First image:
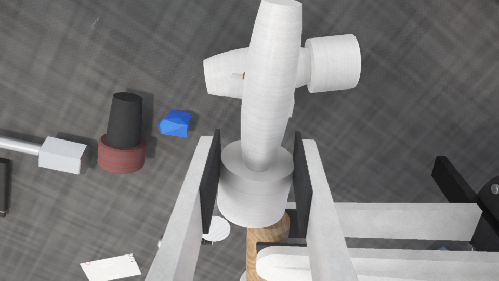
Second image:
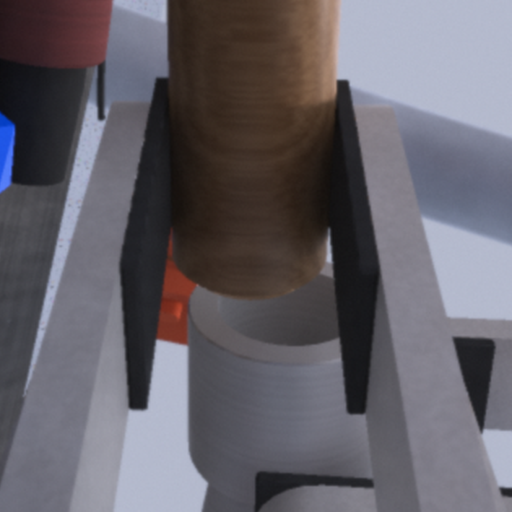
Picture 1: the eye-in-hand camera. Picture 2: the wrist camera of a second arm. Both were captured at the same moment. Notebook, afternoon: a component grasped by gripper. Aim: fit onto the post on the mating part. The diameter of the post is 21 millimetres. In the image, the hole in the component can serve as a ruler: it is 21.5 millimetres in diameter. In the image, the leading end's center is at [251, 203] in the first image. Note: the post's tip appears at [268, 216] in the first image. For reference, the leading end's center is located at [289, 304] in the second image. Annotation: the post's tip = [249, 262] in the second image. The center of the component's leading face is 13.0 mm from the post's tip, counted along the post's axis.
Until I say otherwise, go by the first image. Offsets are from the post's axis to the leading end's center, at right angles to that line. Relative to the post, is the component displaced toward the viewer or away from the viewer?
Toward the viewer
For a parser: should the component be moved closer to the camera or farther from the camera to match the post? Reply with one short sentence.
It should be moved farther from the camera.
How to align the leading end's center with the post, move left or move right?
Right
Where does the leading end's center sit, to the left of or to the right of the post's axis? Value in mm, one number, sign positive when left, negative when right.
8.4
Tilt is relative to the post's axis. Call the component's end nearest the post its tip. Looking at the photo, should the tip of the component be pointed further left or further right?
It should be pointed further right.
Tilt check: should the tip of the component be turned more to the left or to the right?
right
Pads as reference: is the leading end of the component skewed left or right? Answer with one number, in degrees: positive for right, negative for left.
-6
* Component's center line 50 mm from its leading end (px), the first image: [266, 100]
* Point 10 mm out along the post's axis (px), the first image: [269, 200]
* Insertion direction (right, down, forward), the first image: [-0.02, 0.86, 0.51]
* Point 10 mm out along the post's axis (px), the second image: [248, 322]
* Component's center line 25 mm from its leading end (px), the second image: [284, 444]
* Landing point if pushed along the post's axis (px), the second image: [292, 230]
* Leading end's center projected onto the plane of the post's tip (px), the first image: [250, 224]
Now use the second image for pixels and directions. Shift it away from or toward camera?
Toward
